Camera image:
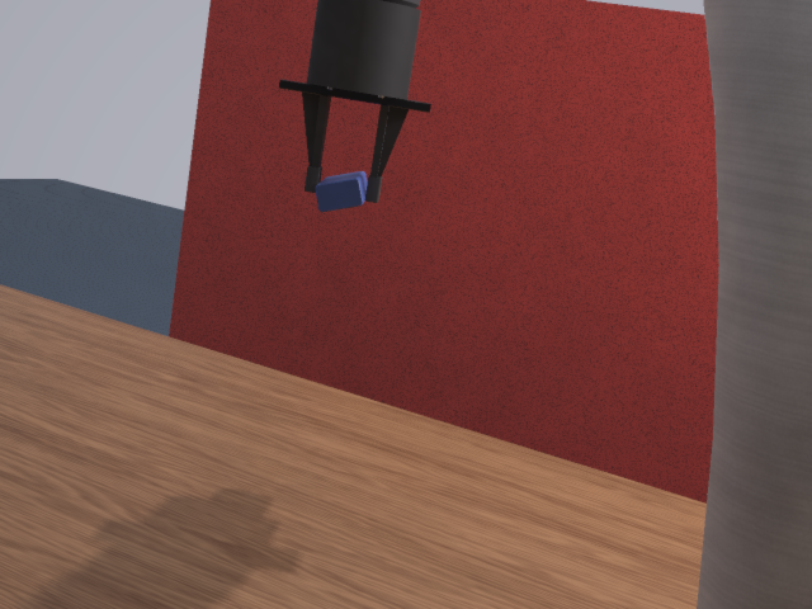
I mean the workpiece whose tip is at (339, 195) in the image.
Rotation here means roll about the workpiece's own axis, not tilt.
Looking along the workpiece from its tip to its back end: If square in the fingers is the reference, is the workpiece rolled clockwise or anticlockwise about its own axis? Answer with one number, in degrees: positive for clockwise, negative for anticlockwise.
-19
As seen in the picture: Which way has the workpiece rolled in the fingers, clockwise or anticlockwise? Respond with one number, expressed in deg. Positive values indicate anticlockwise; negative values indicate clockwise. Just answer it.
19
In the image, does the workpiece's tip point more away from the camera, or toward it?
toward
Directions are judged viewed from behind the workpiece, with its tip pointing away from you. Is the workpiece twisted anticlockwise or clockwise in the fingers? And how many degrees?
19 deg clockwise
